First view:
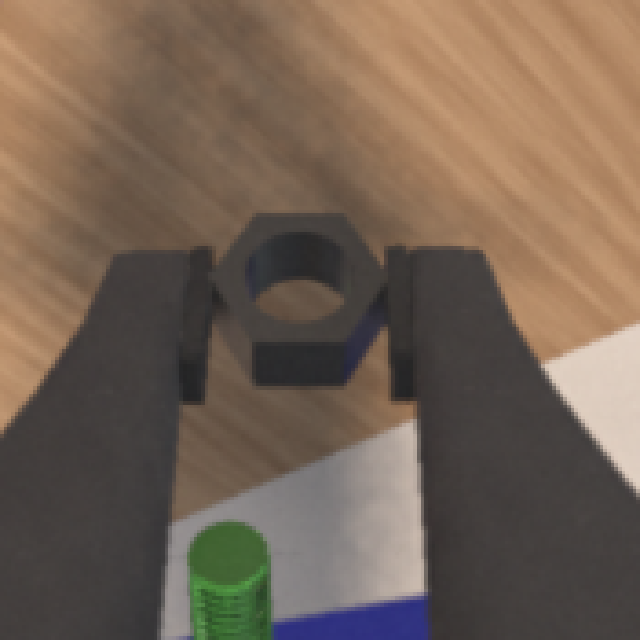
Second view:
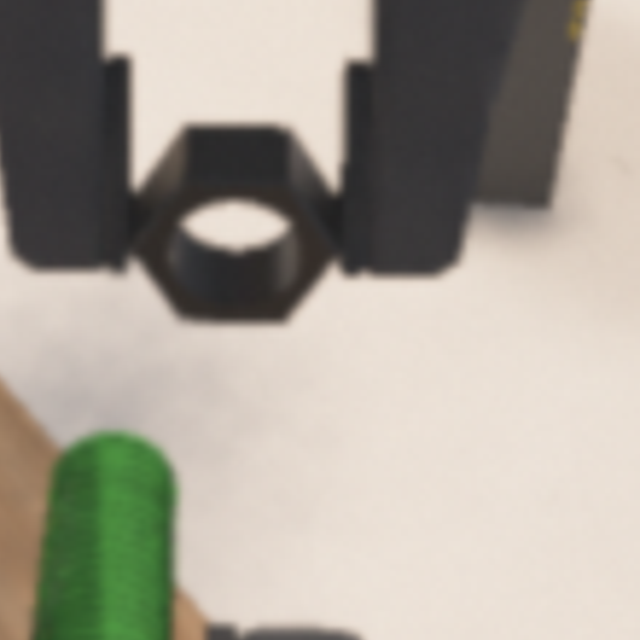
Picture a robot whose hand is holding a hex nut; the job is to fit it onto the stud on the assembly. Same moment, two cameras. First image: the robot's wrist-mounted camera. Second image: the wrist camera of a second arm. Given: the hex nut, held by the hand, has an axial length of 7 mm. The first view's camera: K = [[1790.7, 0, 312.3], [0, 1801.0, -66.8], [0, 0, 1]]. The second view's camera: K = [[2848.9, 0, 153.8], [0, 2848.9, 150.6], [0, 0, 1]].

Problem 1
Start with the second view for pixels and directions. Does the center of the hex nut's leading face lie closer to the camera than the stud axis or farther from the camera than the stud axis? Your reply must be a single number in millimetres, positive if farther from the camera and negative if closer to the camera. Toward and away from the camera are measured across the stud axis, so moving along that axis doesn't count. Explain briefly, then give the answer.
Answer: The second view: leading end at (234, 256), stud at (114, 483)
The first view: leading end at (299, 323), stud at (228, 552)
Let g be the gap along the axis, d the offset away from the second view's camera, and s the offset to the right in the second view
s ≈ 7.1 mm
In the second view it looks 16.1 mm out along the axis: 0.53 g - 0.85 d + 0.03 s = 16.1
In the first view it looks 17.7 mm out along the axis: 0.63 g + 0.78 d - 0.05 s = 17.7
Solving: g = 29.2 mm, d = -0.5 mm
Answer: -0.5
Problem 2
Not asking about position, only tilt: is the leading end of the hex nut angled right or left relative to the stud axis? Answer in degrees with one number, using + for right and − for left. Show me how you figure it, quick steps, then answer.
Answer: Leading end at (234, 256)
10 mm back along its center line: (237, 169)
If it were straight, that would be at (235, 191)
The difference has a component of 0.6 px right
At about 13.97 px/mm, that's 0.6 / 13.97 = 0.0 mm
Its back end leans asin(0.0 / 10) = 0° that way
Answer: 0
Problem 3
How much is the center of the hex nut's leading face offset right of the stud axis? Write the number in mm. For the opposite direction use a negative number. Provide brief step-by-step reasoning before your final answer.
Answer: Leading end at (234, 256), stud at (114, 483)
Gap along the axis ≈ 29.2 mm
Pushed straight on, it lands at (233, 484)
Its miss has a component of 119.0 px right
Scale that way ≈ 16.84 px/mm
Offset = 119.0 / 16.84 = 7.1 mm
Answer: 7.1
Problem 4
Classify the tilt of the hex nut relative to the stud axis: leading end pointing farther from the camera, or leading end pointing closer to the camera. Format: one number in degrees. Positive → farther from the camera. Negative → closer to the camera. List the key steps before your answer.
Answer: Leading end at (234, 256)
10 mm back along its center line: (237, 169)
If it were straight, that would be at (235, 191)
The difference has a component of 23.9 px closer to the camera
At about 12.55 px/mm, that's 23.9 / 12.55 = 1.9 mm
Its back end leans asin(1.9 / 10) = 11° that way, so its leading end points farther from the camera
Answer: 11
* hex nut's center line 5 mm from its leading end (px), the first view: (299, 288)
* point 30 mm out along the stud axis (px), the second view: (132, 250)
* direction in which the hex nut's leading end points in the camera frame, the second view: [-0.04, 0.59, -0.80]
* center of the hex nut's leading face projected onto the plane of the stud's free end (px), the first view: (303, 553)
